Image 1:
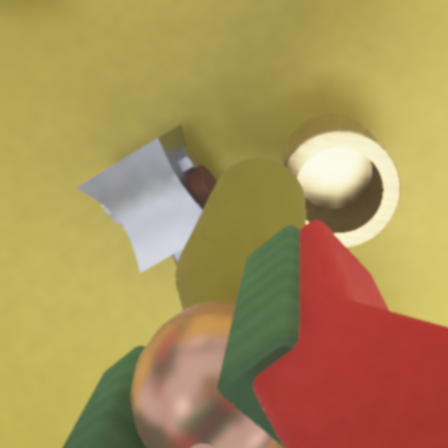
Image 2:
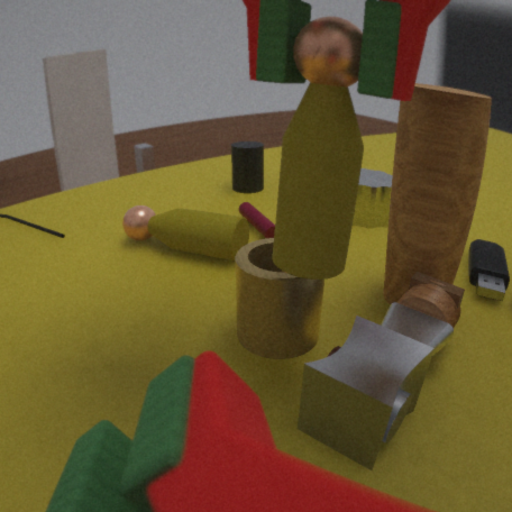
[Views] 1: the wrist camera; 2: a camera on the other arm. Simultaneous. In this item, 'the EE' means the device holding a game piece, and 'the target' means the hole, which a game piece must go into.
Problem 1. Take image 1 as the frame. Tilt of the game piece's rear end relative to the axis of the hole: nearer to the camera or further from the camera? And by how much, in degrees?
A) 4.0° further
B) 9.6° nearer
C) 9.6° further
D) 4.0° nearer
A
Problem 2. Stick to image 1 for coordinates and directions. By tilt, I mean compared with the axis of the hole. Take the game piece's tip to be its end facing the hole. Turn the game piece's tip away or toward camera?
away
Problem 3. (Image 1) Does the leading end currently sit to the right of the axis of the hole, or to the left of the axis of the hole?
left
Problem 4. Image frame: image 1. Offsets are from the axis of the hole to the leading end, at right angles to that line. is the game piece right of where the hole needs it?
no
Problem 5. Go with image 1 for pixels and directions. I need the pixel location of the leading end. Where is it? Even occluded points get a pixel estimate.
(259, 202)
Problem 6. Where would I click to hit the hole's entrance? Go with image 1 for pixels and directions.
(339, 191)
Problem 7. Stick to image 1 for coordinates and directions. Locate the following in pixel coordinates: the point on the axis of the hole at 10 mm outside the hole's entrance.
(343, 205)
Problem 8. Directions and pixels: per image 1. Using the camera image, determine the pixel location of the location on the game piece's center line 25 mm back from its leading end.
(246, 258)
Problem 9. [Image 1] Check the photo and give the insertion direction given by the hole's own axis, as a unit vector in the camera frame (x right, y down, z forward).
[-0.03, -0.27, 0.96]
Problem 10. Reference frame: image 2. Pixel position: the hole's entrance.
(280, 256)
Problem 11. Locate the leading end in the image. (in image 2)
(308, 262)
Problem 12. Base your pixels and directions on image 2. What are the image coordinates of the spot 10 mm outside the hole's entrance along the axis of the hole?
(281, 225)
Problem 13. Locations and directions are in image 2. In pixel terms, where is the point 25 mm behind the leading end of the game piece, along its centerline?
(320, 170)
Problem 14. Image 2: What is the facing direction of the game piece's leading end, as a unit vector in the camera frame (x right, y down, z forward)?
[-0.04, 0.85, 0.53]
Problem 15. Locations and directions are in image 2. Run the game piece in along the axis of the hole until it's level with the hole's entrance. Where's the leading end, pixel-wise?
(307, 283)
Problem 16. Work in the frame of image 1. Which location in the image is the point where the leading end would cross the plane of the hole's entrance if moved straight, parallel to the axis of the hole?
(261, 193)
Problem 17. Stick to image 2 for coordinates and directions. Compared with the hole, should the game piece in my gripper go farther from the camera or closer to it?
It should go farther from the camera.
